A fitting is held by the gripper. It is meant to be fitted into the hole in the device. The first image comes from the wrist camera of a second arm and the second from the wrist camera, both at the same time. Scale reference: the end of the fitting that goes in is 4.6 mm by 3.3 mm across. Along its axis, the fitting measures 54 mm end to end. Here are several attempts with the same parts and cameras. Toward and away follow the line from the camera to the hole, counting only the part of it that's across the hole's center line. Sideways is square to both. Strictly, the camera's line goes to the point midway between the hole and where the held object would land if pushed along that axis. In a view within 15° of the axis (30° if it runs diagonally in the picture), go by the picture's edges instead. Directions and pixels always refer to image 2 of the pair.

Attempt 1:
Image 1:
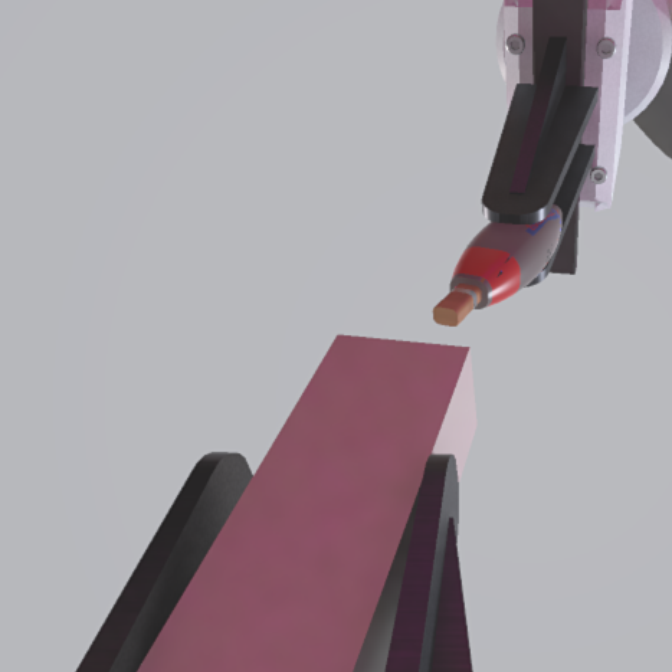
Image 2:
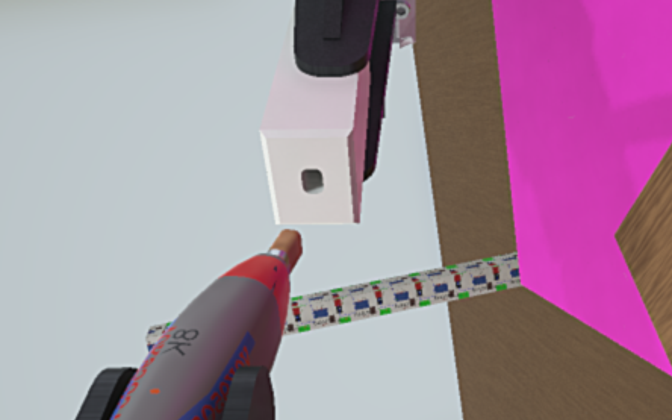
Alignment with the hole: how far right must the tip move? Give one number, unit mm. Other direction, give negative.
1.6
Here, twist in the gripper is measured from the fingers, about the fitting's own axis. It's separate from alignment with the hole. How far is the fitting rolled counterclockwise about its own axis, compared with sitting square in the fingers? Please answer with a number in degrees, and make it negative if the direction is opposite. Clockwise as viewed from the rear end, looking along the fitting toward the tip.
-1
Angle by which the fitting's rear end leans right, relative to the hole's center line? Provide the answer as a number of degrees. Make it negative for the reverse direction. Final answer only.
-12
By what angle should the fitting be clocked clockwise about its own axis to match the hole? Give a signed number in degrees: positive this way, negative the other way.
0
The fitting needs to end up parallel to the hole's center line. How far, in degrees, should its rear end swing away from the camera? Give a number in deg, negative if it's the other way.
7
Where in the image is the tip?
[291, 242]

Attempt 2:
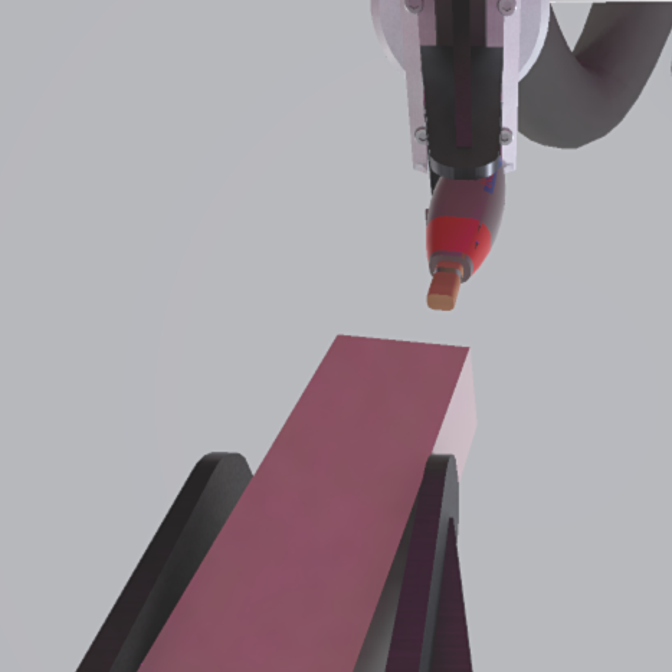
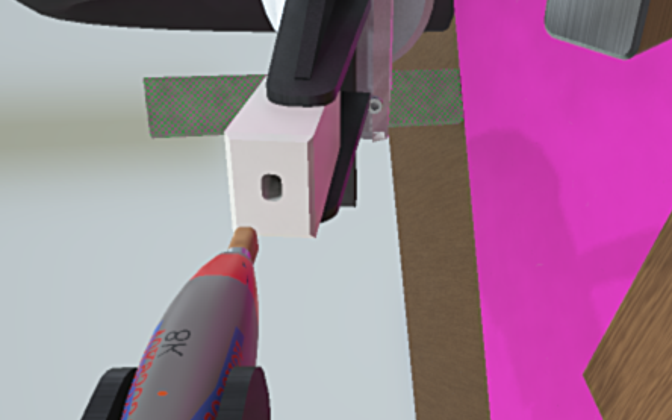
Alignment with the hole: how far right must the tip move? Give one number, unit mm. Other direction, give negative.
0.1
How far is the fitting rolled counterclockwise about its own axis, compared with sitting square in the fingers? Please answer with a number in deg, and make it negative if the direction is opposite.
0
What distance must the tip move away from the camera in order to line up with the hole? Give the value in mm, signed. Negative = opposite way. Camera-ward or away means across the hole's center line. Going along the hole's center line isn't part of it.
-1.3
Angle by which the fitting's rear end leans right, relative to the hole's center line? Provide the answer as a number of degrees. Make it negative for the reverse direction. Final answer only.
3
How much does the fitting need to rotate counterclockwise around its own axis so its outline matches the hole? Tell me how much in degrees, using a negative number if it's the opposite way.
-3
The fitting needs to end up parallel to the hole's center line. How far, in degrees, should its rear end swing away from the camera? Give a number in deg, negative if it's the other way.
-4
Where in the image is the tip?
[247, 239]

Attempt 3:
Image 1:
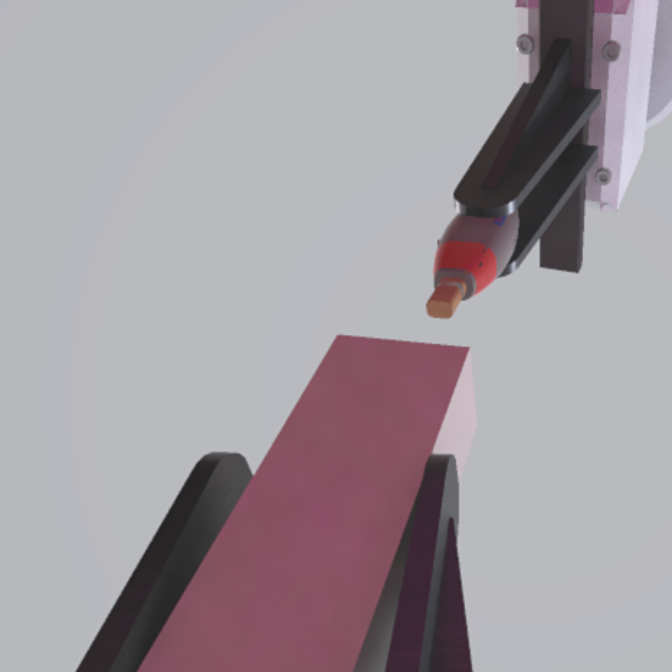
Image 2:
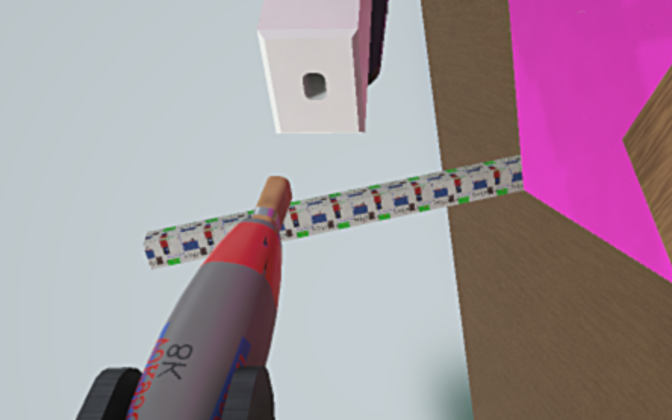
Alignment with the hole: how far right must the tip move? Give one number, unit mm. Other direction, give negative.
2.9
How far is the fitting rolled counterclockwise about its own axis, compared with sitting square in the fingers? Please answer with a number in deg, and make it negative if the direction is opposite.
0
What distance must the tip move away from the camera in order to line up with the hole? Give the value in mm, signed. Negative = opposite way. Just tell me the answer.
-2.9
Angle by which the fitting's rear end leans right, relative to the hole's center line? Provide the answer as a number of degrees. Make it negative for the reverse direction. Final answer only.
-9
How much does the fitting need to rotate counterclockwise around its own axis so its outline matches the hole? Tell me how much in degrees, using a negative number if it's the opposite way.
0
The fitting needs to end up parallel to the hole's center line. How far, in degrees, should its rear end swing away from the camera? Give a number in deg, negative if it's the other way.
-3
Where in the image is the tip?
[280, 188]
